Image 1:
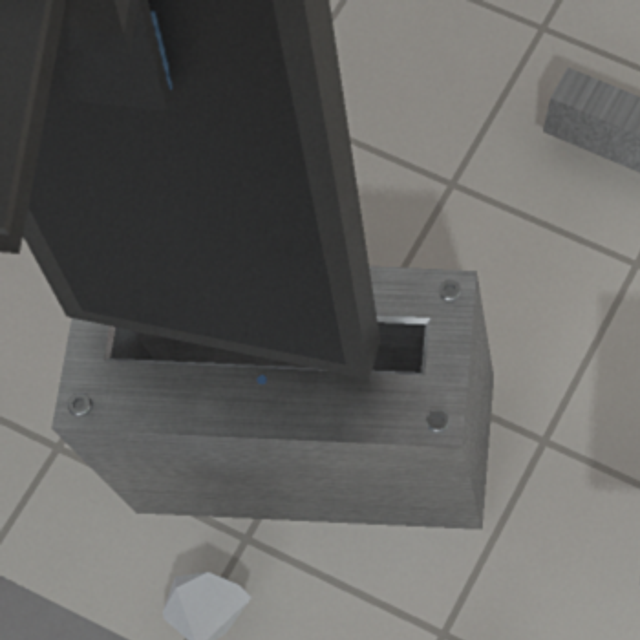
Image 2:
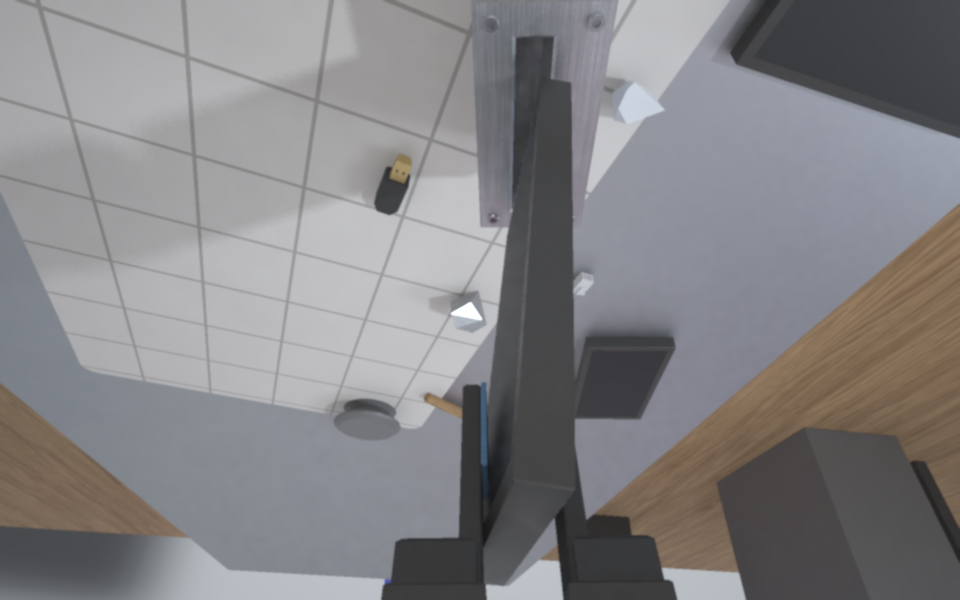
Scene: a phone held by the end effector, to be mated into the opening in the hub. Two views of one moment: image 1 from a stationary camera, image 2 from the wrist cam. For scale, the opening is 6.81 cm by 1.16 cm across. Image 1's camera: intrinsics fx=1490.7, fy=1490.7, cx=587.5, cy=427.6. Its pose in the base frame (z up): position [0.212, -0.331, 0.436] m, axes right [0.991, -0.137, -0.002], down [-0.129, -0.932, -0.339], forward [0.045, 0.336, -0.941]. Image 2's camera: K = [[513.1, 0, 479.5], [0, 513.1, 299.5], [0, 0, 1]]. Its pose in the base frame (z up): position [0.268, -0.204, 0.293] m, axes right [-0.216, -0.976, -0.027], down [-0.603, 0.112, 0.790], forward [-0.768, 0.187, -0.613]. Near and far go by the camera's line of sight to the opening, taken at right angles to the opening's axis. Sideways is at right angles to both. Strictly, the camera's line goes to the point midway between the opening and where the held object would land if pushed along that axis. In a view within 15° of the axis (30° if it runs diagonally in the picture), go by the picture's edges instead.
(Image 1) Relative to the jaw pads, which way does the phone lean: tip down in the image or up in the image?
down
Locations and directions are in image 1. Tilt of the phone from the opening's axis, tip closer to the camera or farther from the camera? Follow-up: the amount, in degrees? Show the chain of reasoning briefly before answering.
Tip at (224, 329)
50 mm back along its center line: (179, 200)
If it were straight, that would be at (160, 219)
The difference has a component of 9.5 px farther from the camera
At about 4.83 px/mm, that's 9.5 / 4.83 = 2.0 mm
Its rear end leans asin(2.0 / 50) = 2° that way, so its tip points closer to the camera
So: 2 degrees closer
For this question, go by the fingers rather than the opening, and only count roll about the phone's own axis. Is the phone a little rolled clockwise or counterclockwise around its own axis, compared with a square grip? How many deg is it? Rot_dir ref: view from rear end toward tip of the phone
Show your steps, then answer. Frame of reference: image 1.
Across its tip, its midline runs from (74, 299) to (375, 360)
Square in the fingers, that would run from (68, 319) to (379, 339)
So it's rolled about 9° clockwise
So: 9 degrees clockwise
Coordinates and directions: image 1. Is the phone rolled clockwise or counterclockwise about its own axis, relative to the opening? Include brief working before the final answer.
Across its tip, its midline runs from (74, 299) to (375, 360)
Matched to the opening, that would run from (68, 319) to (379, 340)
So it's rolled about 9° clockwise
So: clockwise
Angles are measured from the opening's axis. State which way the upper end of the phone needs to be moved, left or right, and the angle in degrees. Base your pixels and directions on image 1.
Left, 5 degrees
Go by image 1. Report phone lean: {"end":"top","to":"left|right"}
{"end":"top","to":"right"}
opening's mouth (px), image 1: (267, 339)
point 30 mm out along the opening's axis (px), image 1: (237, 280)
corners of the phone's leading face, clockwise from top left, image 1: (81, 280), (380, 341), (369, 380), (66, 317)
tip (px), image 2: (534, 169)
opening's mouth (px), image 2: (529, 137)
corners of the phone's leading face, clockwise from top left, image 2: (541, 76), (571, 81), (529, 239), (506, 235)
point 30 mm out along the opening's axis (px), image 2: (532, 193)
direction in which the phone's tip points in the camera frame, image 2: [0.11, -0.75, 0.65]
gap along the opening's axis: 8.5 mm
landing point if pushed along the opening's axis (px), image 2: (533, 154)
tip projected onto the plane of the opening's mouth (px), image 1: (233, 345)
